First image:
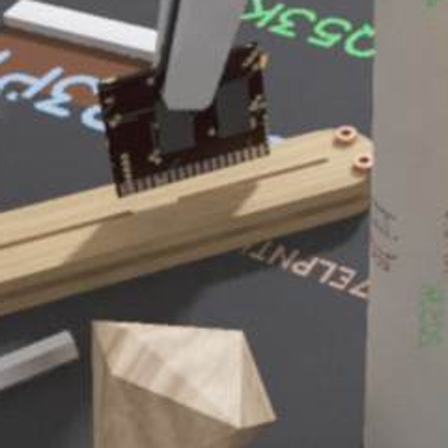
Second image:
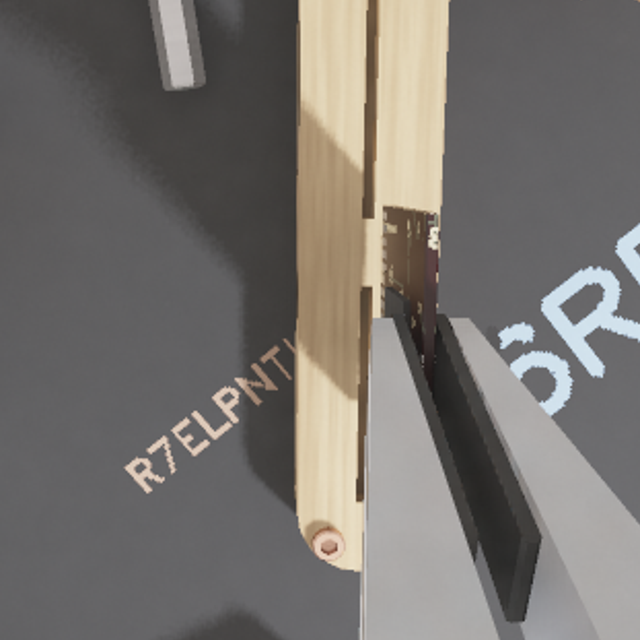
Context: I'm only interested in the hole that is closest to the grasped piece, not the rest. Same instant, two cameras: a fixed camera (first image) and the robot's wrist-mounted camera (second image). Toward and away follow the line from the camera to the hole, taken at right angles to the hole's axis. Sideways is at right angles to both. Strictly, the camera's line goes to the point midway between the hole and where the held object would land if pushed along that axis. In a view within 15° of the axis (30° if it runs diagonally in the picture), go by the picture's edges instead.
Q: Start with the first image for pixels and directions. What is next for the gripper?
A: Move the grasped piece 13.9 mm right and 0.9 mm farther from the camera. Then slide it straight in.
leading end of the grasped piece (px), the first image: (194, 175)
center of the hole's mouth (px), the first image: (254, 179)
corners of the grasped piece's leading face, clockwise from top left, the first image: (116, 195), (268, 152), (270, 155), (118, 199)
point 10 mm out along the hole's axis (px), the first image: (251, 146)
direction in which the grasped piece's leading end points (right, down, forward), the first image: [0.04, 0.84, 0.54]
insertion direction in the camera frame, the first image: [0.01, 0.84, 0.54]
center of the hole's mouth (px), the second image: (364, 397)
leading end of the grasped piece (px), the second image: (385, 322)
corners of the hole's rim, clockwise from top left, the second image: (360, 286), (372, 286), (367, 502), (355, 502)
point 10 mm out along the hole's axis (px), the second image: (372, 415)
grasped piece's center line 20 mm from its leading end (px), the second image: (408, 347)
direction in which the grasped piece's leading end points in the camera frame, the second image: [-0.02, -0.16, 0.99]
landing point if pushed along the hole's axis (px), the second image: (381, 318)
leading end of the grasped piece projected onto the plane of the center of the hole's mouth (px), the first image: (196, 187)
